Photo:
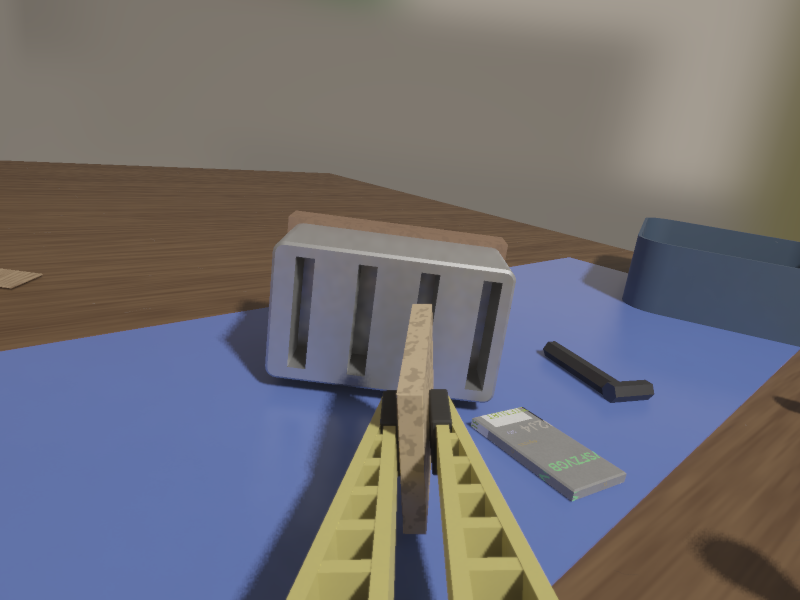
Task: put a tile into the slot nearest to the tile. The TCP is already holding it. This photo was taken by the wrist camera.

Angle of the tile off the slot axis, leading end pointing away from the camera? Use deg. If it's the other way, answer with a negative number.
-6.0
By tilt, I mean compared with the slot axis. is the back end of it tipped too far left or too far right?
left
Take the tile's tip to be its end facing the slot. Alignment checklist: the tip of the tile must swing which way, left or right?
left
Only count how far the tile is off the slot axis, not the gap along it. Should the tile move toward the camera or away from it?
toward
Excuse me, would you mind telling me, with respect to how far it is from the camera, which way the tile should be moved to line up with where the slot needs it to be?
Nearer the camera
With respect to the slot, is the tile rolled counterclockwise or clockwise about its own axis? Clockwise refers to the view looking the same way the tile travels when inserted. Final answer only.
counterclockwise
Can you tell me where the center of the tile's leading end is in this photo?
[423, 363]
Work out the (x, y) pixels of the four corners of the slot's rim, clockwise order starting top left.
[421, 272], [440, 275], [423, 384], [405, 381]
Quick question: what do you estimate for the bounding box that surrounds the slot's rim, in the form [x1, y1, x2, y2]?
[405, 272, 440, 384]
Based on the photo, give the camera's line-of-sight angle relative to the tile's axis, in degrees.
29.4
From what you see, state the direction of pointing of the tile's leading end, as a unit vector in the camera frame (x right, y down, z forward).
[0.09, -0.40, 0.91]
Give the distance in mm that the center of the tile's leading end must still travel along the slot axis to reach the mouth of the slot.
30 mm
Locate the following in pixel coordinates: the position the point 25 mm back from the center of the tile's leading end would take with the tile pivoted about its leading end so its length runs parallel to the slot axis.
[425, 395]
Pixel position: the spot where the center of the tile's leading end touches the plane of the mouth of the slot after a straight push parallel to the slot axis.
[422, 333]
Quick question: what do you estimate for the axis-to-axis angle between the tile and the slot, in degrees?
7.6
